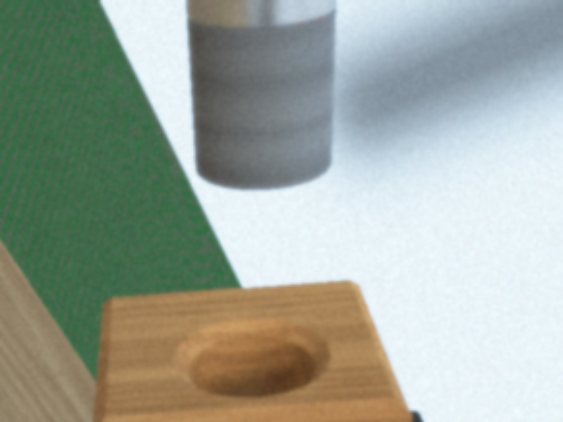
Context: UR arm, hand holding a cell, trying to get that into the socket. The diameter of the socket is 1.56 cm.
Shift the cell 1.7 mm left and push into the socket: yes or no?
Yes. It's already straight, so go ahead.
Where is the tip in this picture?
(263, 168)
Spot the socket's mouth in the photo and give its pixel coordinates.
(251, 355)
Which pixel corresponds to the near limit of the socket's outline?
(251, 389)
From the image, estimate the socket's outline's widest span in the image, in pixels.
129 px
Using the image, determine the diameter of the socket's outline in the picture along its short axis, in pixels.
65 px
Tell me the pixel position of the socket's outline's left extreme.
(187, 357)
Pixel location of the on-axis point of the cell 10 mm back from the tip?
(261, 68)
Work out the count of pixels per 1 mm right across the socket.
8.3
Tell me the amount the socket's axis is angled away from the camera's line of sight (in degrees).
60 degrees
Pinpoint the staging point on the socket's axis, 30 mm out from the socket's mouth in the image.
(244, 97)
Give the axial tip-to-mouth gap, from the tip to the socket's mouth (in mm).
22.8 mm
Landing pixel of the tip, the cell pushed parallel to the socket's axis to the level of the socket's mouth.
(265, 356)
